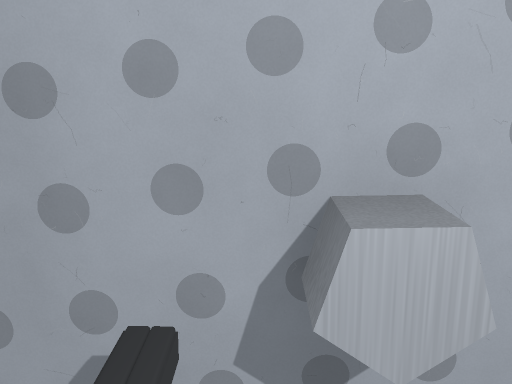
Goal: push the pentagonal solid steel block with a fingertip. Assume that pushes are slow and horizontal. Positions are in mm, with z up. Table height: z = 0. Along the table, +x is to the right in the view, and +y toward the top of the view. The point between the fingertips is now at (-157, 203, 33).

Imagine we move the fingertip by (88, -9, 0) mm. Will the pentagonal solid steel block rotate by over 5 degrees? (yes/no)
yes

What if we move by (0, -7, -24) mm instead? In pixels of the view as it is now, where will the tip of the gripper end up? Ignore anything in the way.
(168, 322)
